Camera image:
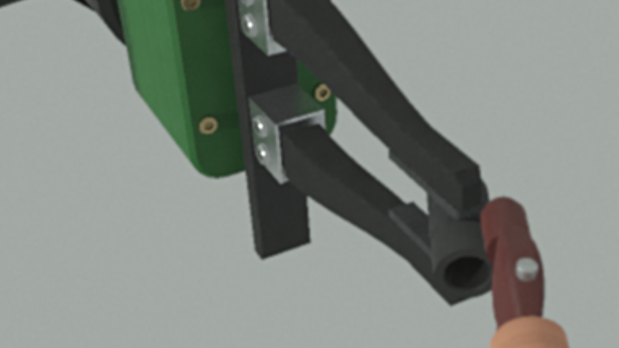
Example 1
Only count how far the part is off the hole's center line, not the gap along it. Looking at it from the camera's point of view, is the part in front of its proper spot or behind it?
front
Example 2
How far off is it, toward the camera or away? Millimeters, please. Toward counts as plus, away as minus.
+21.4 mm
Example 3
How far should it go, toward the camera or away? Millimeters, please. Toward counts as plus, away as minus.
-21.4 mm
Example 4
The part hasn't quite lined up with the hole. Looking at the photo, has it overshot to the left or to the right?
It has overshot to the right.
